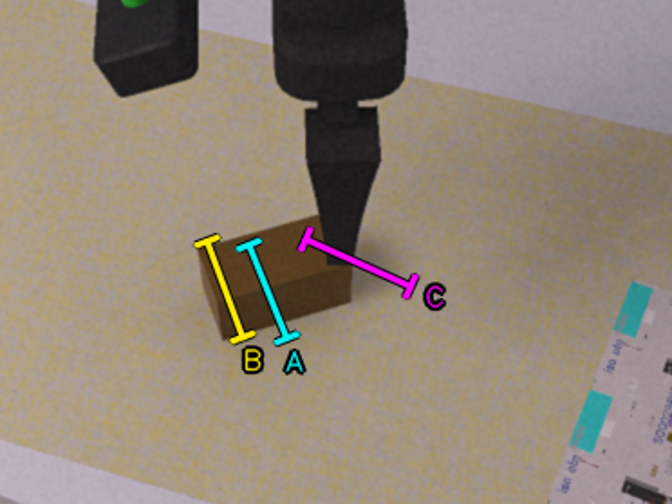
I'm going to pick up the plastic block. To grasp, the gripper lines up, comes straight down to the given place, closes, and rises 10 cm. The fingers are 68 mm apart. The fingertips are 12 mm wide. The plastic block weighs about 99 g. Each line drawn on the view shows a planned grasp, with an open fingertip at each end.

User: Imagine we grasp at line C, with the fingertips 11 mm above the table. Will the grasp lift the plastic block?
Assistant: No
